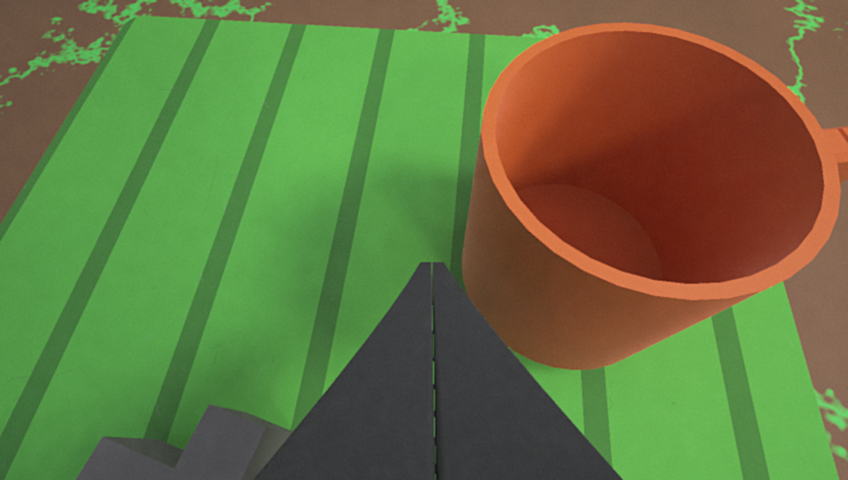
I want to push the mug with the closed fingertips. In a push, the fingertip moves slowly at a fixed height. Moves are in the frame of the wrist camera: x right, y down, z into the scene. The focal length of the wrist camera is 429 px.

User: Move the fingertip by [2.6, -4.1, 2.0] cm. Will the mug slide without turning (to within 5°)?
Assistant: No

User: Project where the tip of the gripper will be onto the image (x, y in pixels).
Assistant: [517, 142]

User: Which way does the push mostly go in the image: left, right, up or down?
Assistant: up
